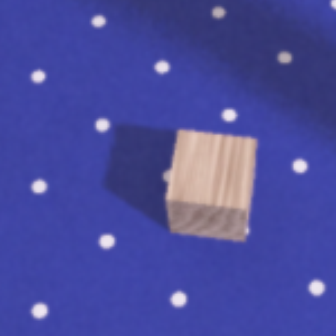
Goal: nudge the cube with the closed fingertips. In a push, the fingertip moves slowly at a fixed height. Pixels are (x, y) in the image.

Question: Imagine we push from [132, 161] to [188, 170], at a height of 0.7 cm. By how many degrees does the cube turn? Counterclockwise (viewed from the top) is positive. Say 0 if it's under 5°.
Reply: -19
